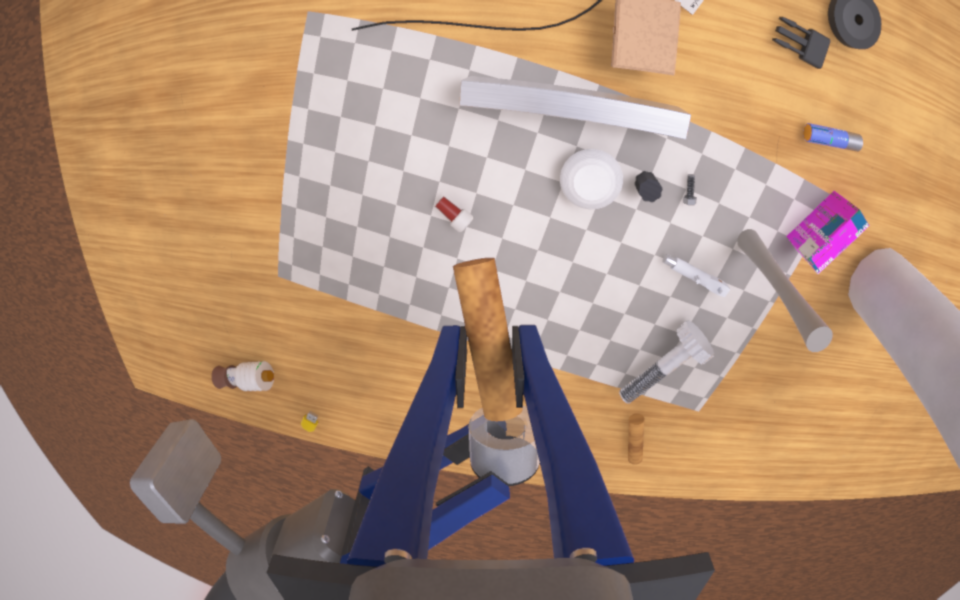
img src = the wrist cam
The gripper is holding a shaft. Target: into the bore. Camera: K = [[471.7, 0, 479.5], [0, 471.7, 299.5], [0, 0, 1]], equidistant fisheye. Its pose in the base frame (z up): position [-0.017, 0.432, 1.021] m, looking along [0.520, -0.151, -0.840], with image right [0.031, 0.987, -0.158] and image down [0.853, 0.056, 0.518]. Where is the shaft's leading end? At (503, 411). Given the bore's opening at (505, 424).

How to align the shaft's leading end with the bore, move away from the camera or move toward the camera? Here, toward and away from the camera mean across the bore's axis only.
away
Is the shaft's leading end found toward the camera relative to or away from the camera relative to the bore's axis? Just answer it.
toward
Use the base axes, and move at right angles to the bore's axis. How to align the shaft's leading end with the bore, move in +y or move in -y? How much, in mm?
-y, 0.3 mm
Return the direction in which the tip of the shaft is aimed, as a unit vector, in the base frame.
[0.93, 0.21, 0.29]
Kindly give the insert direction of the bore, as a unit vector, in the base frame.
[1.00, 0.00, 0.09]
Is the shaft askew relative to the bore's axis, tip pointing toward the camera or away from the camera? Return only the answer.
toward
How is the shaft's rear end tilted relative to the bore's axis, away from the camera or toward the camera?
away
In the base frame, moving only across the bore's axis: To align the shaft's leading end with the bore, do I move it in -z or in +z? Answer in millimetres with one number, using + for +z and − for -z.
-13.1
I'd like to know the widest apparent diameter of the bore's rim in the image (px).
39 px
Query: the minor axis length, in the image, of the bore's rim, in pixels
26 px
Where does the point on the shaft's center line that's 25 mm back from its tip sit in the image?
(492, 355)
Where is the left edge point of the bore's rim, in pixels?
(485, 424)
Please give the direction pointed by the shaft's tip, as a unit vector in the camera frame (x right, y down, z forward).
[0.19, 0.96, 0.21]
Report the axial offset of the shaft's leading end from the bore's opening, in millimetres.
18.8 mm
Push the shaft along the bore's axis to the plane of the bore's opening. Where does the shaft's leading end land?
(502, 444)
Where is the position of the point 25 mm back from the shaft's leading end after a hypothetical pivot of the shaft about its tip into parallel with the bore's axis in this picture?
(503, 361)
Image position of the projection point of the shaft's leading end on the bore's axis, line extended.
(506, 392)
